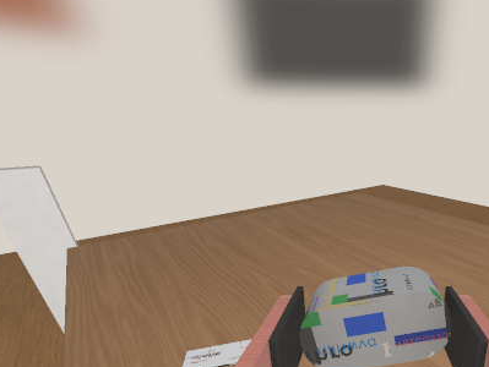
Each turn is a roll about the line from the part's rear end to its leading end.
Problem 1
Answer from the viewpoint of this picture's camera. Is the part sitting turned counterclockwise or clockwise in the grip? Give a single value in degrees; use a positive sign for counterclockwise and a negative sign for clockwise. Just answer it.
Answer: +11

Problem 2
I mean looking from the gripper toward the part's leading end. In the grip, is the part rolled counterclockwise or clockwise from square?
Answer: Counterclockwise

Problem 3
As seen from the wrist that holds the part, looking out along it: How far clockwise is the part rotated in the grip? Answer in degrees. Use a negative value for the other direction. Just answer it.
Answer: -11

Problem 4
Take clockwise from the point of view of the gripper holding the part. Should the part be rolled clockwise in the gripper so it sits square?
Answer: Yes
